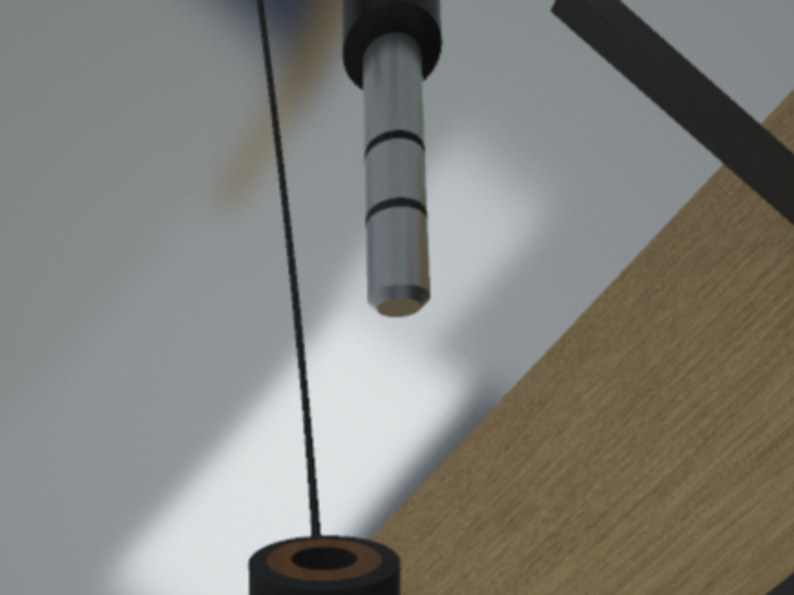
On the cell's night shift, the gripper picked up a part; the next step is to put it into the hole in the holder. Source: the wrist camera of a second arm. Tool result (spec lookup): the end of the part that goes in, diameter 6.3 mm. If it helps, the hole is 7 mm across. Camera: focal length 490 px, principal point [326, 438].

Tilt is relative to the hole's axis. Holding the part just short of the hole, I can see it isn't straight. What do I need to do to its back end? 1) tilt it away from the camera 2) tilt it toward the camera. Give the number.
2
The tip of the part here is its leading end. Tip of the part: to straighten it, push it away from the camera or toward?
Away
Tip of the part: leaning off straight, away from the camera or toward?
Toward
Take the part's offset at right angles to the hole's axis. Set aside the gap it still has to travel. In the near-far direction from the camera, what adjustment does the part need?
Move it nearer the camera.
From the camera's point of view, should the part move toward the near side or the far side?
Toward the near side.
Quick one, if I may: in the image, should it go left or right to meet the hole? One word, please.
left
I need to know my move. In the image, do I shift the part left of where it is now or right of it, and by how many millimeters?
Left of it, 7.6 mm
